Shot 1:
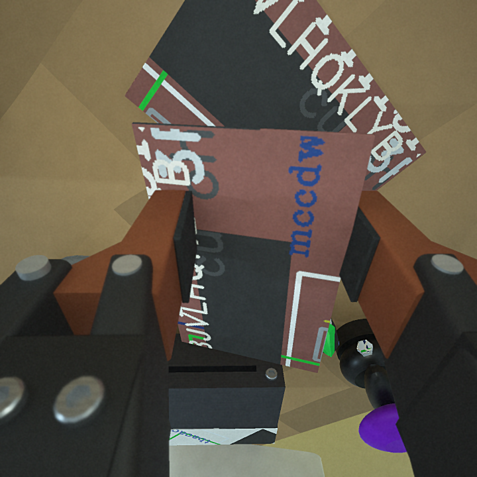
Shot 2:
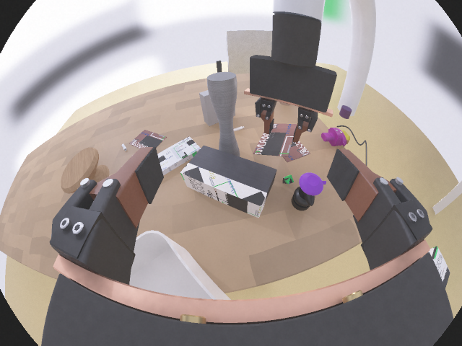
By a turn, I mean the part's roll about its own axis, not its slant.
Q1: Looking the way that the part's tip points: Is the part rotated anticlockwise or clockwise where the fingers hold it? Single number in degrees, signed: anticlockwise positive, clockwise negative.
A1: -16
